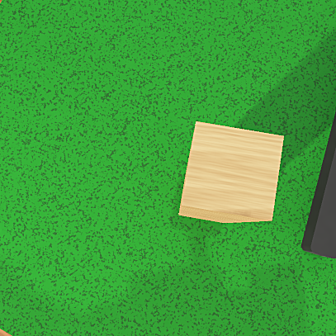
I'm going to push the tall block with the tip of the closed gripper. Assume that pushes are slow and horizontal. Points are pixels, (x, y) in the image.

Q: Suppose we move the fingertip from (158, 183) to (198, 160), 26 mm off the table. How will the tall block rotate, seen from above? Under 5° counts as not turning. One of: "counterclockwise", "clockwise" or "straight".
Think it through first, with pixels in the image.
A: In the image, it goes mostly right.
The center of mass is at (214, 188). Projected to the push's height, it's at (208, 193).
The push's line passes above the center of mass.
Pushing right, above the center of mass, turns it clockwise.
Answer: clockwise
